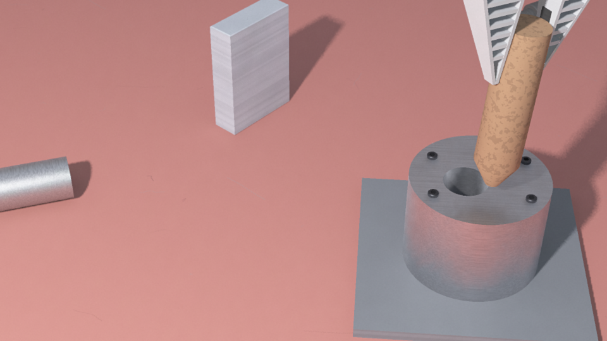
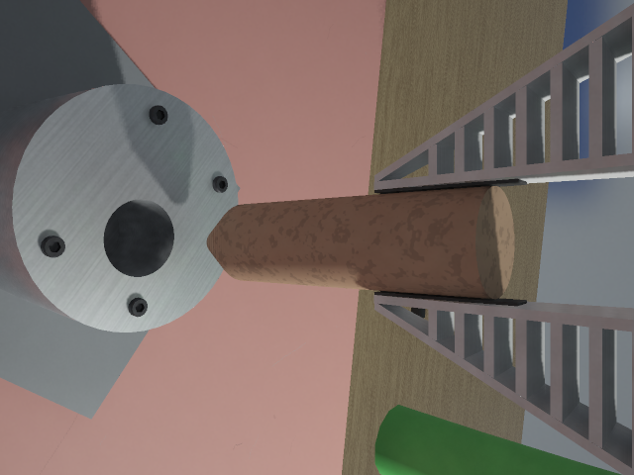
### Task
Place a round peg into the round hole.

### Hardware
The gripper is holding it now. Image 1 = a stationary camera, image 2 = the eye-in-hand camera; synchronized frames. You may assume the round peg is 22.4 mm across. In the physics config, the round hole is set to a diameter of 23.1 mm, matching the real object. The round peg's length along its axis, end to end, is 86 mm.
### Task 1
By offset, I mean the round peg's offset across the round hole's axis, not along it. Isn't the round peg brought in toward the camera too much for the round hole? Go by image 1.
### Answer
Yes
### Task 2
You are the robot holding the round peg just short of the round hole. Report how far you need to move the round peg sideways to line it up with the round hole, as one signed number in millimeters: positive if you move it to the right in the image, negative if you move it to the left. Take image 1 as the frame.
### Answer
-13 mm
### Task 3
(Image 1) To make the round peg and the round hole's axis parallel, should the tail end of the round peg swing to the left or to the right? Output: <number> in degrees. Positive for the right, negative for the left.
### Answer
-3.5
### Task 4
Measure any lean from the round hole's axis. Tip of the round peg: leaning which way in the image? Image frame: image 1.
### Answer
Left
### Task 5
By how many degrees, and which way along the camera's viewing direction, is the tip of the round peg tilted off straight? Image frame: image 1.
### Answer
3.7° toward the camera
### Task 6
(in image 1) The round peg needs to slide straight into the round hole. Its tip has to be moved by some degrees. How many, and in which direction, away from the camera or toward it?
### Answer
3.7 degrees, away from the camera.
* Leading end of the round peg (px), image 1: (491, 182)
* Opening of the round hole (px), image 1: (465, 181)
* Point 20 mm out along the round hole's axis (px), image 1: (470, 150)
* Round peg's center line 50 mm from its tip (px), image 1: (511, 95)
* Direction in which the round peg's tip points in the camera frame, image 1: [-0.08, 0.81, 0.58]
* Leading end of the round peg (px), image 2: (215, 242)
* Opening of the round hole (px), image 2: (141, 238)
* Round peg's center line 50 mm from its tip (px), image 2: (348, 242)
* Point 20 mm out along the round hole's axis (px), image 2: (182, 244)
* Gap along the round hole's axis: 12 mm
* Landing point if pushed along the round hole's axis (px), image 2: (191, 239)
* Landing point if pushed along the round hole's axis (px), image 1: (488, 201)
